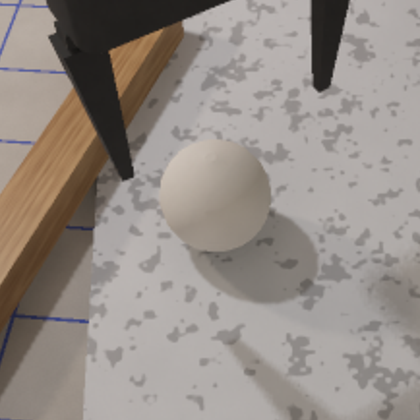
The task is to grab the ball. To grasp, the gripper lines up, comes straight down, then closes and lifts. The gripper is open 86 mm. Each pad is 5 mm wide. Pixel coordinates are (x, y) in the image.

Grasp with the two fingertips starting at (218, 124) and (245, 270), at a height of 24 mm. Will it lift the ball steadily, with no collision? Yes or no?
Yes
